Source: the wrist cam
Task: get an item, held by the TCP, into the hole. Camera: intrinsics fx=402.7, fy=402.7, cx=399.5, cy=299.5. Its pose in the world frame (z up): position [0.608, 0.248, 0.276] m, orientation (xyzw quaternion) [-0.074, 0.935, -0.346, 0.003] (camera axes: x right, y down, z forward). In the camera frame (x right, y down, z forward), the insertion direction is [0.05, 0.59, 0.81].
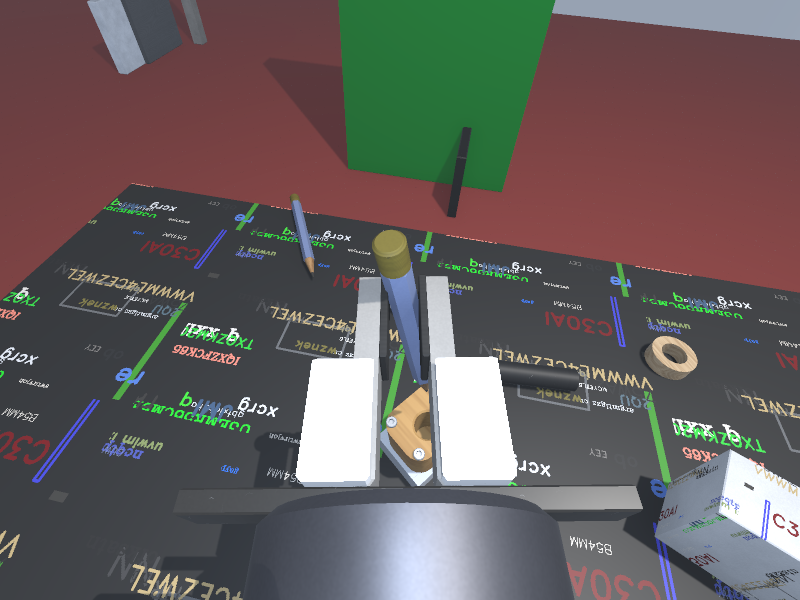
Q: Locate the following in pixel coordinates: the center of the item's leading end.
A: (426,391)

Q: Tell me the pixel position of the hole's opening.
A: (428,425)

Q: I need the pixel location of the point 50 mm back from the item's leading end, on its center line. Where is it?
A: (417,353)

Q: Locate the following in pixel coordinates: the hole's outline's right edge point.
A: (442,425)

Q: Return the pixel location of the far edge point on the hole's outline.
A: (428,411)

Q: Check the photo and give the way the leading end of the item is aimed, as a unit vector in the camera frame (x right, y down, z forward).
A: [0.14, 0.53, 0.84]

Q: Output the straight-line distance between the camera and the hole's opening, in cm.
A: 25.3 cm

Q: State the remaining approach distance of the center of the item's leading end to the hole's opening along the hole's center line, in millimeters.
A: 31.8 mm

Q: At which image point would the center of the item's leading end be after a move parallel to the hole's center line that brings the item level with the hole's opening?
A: (426,412)

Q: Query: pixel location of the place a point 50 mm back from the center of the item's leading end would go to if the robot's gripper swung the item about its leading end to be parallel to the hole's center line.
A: (427,346)

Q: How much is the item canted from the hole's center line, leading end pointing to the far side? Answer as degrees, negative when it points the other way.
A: 4

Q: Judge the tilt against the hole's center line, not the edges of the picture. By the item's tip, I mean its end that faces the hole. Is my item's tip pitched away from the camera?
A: Yes.

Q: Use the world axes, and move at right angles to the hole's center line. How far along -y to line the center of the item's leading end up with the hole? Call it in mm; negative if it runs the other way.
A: -7.8

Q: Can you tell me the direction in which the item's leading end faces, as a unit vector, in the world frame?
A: [-0.16, -0.17, -0.97]

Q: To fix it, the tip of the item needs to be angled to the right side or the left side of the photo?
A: It needs to be angled to the left side.

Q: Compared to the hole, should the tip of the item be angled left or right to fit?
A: Left.

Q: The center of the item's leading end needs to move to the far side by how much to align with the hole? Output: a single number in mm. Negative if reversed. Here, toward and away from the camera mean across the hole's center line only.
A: -8.0

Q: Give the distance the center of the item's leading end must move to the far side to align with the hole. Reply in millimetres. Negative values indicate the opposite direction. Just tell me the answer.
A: -8.0

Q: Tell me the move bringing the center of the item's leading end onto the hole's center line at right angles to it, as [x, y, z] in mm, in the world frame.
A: [-1.9, 7.8, -0.6]

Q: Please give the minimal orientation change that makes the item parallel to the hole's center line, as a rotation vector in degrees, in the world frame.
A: [4, -5, 0]
